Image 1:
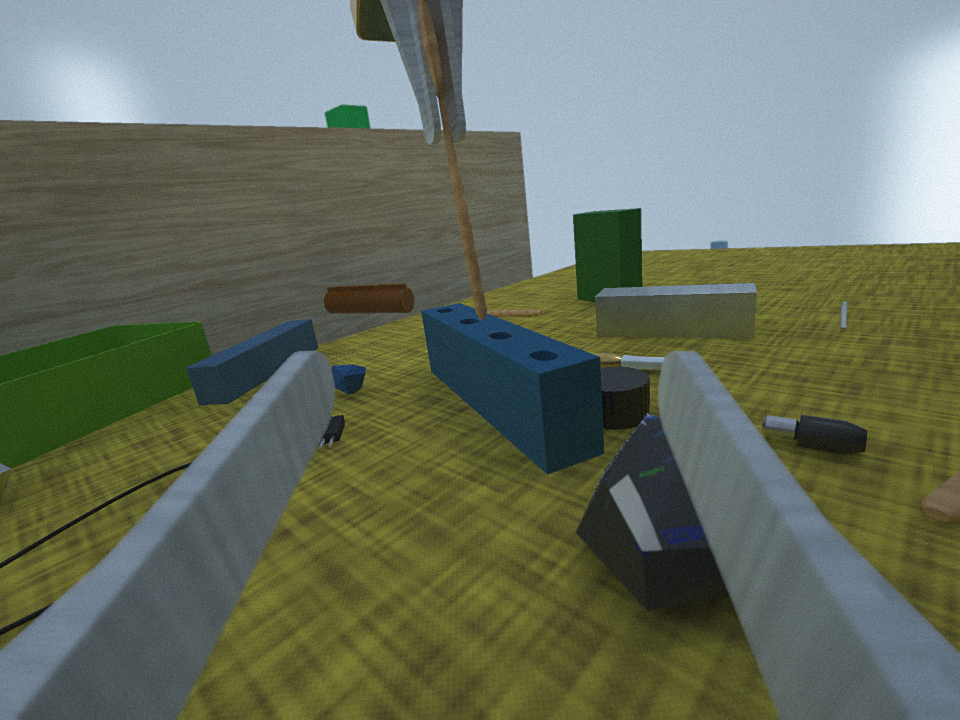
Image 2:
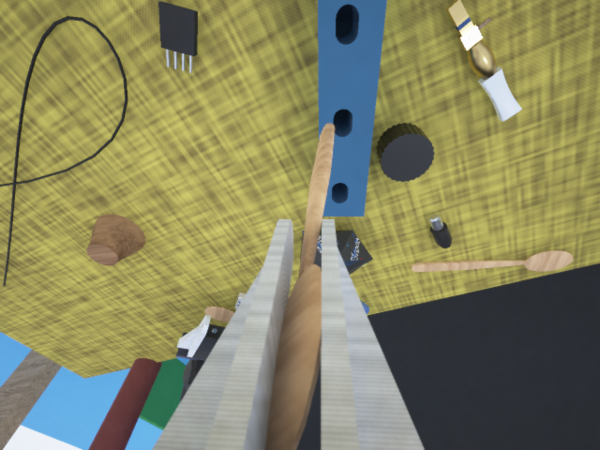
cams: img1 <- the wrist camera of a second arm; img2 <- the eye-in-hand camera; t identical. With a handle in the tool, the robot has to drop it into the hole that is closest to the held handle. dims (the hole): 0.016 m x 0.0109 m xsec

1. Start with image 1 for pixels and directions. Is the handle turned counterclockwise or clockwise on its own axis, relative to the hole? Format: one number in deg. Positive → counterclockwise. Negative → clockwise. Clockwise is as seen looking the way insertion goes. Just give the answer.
-25

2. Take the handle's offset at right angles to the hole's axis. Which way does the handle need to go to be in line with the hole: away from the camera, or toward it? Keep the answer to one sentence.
It needs to go away from the camera.

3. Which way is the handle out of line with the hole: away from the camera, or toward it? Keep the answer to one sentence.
It is out of line toward the camera.

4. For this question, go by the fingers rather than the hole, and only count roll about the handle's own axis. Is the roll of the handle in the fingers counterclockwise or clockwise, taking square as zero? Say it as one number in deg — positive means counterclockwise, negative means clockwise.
-25

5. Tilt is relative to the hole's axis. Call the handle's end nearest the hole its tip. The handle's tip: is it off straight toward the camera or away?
Away, by 2°.

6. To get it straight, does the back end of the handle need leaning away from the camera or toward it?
Away from the camera

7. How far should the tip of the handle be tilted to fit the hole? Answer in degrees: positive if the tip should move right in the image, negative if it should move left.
-4°

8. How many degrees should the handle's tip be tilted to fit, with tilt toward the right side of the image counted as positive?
-4°
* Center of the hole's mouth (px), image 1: (500, 335)
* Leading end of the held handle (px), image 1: (482, 317)
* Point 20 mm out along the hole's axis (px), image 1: (496, 300)
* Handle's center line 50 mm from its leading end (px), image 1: (464, 223)
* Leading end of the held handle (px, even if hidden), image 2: (327, 130)
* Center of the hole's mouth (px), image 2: (342, 123)
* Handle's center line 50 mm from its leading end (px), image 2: (320, 173)
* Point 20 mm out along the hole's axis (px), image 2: (344, 136)
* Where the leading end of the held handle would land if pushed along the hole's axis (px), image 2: (327, 122)
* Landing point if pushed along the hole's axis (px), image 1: (485, 339)

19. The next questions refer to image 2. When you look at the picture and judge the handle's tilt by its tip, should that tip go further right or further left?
The tip should go further left.

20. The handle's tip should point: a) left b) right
a
